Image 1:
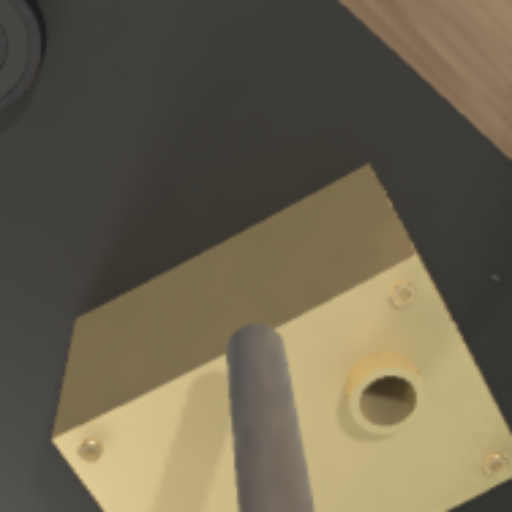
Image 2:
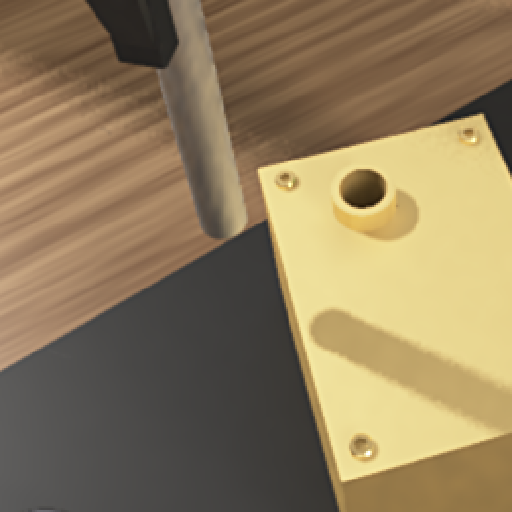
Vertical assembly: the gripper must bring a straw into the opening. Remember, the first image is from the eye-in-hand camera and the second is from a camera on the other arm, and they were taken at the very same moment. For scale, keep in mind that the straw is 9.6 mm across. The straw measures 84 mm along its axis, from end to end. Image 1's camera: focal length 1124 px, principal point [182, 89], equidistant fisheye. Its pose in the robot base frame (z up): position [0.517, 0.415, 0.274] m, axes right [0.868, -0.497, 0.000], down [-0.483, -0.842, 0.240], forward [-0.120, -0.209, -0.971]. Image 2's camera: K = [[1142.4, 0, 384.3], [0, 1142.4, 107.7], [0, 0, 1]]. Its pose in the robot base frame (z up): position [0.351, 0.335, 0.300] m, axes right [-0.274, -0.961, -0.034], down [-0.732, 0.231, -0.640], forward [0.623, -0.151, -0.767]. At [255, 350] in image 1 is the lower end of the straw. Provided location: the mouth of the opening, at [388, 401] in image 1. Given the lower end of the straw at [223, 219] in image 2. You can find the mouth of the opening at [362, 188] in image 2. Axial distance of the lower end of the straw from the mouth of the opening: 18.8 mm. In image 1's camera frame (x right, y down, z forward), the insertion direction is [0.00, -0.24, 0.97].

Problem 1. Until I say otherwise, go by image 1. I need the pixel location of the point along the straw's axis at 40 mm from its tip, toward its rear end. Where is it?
[273, 489]
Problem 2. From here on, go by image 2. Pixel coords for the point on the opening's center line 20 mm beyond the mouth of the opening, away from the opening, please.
[358, 132]
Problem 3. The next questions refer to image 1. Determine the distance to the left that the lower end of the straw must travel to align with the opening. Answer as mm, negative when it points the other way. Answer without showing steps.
-20.1
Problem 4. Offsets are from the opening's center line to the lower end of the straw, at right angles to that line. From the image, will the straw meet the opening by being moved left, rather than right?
No
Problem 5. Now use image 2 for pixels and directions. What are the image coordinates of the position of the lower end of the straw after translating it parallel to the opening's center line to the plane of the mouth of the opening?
[236, 269]
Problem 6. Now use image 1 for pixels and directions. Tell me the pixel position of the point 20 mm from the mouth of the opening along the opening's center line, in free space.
[407, 458]
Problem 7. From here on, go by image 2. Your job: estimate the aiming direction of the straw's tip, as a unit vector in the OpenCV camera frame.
[0.03, 0.64, 0.77]
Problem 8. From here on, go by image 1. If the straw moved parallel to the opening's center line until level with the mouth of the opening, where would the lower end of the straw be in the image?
[249, 301]
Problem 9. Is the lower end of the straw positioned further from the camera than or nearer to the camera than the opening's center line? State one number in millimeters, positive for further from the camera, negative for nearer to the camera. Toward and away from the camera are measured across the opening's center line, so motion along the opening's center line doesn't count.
-27.0
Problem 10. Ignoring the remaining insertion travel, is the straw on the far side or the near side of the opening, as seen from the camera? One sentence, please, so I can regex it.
It is on the near side.
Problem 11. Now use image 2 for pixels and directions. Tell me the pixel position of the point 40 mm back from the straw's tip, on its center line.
[190, 88]
